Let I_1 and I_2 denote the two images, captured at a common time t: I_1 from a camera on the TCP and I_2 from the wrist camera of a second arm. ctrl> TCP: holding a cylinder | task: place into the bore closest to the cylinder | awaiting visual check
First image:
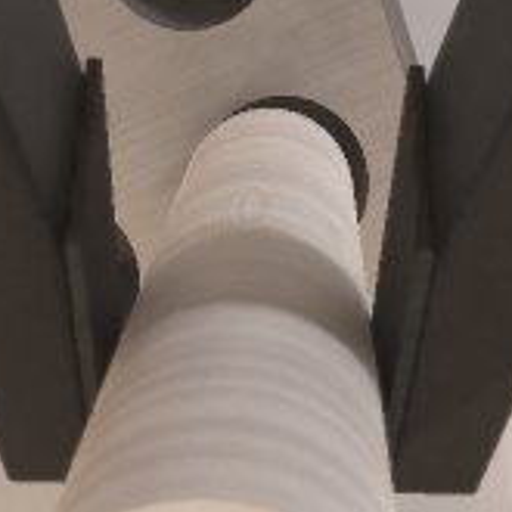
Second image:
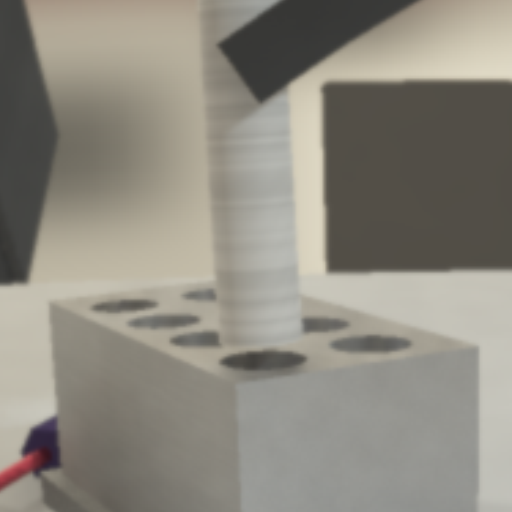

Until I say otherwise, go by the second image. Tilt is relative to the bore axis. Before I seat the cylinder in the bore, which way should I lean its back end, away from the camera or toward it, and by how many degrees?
Toward the camera, by 1.6 degrees.

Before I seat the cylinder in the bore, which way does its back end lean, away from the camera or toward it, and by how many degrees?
Away from the camera, by 1.6 degrees.

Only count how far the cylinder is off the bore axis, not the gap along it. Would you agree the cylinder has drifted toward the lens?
No

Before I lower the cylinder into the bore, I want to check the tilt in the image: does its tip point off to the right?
Yes
